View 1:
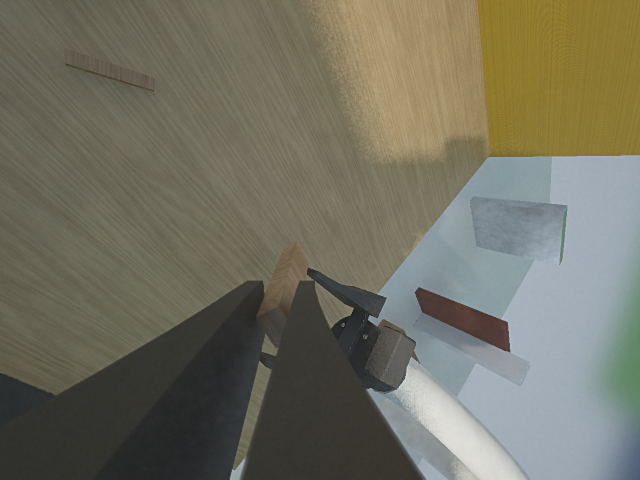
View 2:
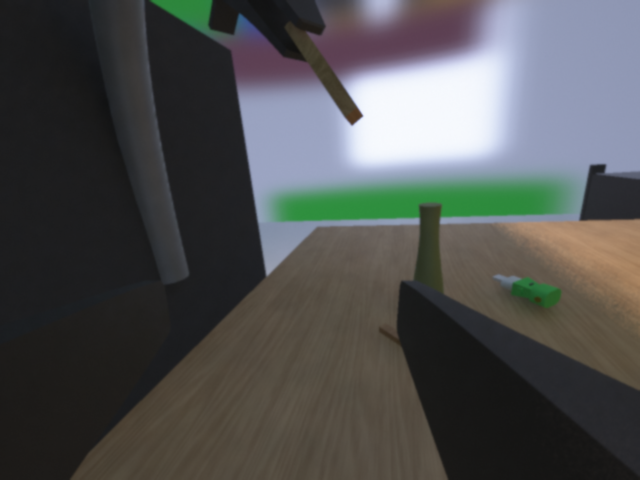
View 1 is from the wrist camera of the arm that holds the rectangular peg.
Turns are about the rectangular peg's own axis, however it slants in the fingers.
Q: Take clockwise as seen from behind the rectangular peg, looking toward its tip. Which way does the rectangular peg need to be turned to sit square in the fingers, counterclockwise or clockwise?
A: Clockwise
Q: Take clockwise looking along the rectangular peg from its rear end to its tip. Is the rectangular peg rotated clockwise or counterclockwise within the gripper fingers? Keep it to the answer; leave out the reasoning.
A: Counterclockwise
